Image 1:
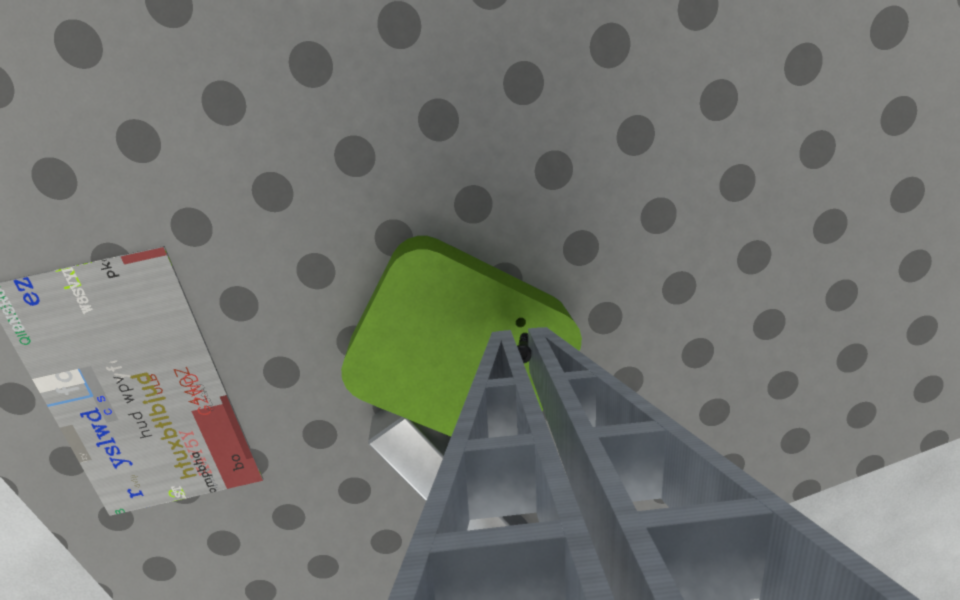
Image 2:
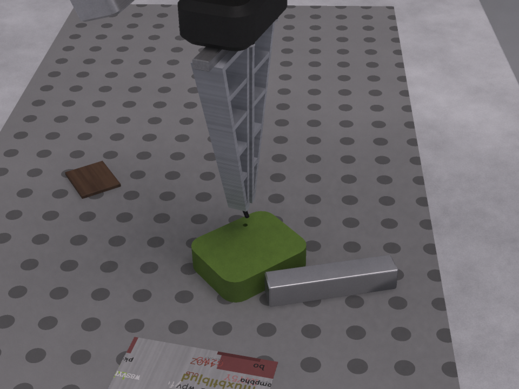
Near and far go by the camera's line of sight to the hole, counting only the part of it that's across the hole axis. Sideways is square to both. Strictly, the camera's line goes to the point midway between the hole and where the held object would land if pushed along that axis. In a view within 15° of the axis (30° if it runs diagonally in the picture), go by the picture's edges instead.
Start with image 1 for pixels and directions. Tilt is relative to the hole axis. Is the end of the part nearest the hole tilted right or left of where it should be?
right
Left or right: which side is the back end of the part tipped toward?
Left
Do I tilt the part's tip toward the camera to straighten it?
Yes.
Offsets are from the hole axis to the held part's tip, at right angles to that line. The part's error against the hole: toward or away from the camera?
Away
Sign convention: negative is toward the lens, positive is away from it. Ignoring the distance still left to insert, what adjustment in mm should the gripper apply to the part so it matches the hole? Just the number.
-1.5
